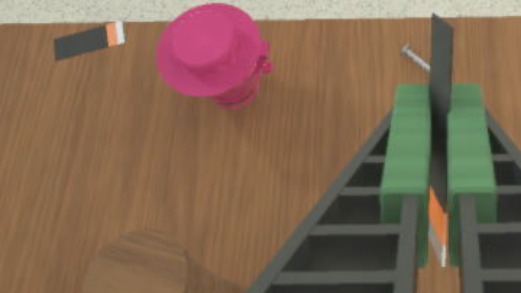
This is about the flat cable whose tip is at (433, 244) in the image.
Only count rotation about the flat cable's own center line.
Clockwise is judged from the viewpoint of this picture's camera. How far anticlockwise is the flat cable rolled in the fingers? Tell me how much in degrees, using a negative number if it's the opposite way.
12

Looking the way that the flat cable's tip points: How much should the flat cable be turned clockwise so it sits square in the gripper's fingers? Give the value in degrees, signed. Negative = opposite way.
12
